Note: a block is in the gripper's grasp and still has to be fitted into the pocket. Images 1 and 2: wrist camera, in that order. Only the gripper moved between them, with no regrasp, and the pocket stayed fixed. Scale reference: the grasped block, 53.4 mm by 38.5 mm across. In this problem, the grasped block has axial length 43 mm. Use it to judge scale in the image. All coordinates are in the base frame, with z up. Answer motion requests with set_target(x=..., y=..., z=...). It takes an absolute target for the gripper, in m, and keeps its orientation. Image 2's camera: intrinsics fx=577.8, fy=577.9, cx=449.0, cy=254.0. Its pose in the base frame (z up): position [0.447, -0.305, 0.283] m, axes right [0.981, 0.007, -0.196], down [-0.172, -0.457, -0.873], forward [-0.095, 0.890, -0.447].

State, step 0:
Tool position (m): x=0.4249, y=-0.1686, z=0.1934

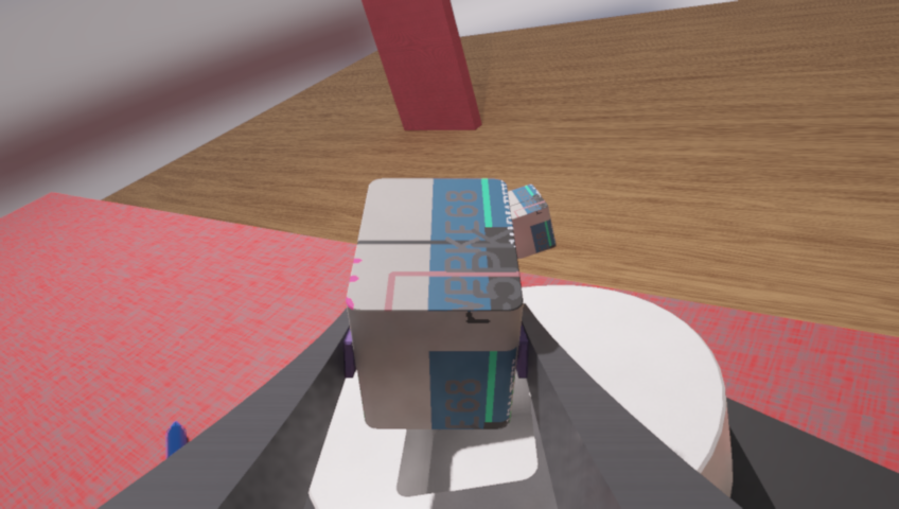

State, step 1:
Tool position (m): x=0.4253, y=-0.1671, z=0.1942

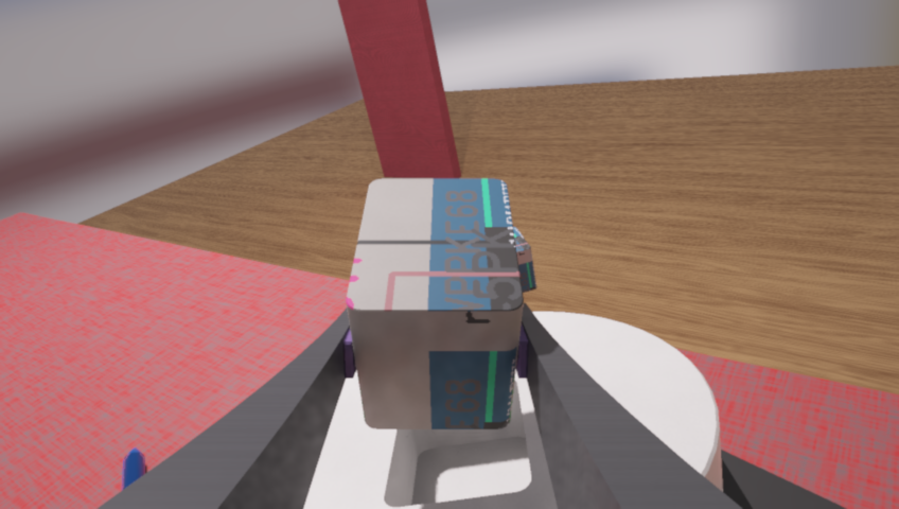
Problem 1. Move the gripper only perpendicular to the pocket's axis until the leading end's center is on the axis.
set_target(x=0.4256, y=-0.1674, z=0.1942)
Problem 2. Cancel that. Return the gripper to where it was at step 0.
set_target(x=0.4249, y=-0.1686, z=0.1934)
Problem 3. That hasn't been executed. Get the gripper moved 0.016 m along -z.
set_target(x=0.4253, y=-0.1671, z=0.1782)
